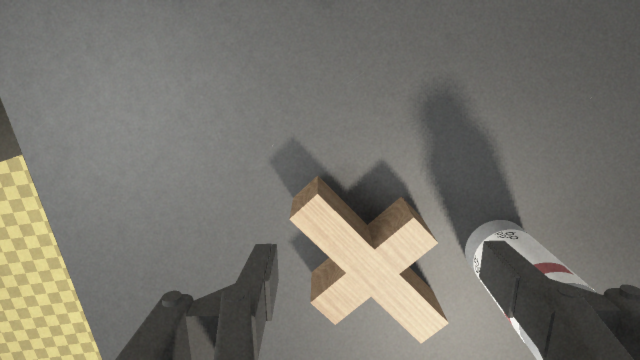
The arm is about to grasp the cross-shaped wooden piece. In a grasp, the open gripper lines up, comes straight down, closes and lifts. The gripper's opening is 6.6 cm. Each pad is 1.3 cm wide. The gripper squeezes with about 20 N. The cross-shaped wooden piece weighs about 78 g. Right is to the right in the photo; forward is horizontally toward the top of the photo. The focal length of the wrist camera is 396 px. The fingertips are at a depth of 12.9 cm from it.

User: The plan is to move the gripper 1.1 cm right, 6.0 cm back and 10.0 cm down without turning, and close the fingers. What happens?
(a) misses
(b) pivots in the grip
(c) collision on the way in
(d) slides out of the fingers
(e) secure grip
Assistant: e

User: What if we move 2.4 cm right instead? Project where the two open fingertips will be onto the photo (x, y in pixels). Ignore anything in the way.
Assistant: [350, 261] and [553, 259]

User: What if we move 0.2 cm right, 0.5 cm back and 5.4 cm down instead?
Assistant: [295, 212] and [438, 210]

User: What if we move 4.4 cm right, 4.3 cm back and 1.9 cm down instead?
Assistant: [396, 334] and [559, 331]

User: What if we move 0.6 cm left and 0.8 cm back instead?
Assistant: [261, 283] and [460, 280]
